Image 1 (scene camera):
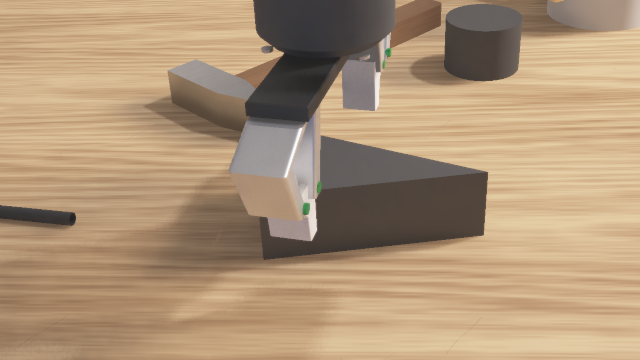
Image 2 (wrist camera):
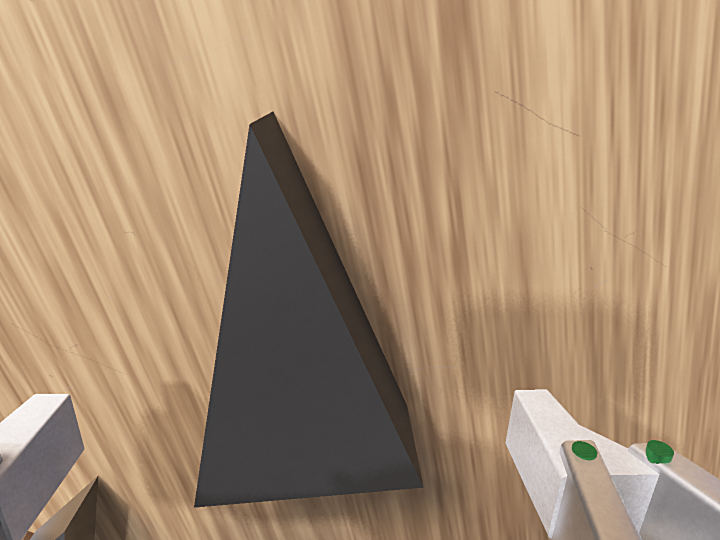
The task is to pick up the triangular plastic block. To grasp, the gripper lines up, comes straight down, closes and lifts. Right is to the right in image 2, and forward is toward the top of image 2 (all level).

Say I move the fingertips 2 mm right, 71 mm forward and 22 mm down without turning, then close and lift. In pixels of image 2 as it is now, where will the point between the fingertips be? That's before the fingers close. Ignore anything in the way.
[298, 103]

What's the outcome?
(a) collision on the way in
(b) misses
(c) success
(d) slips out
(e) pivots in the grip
c
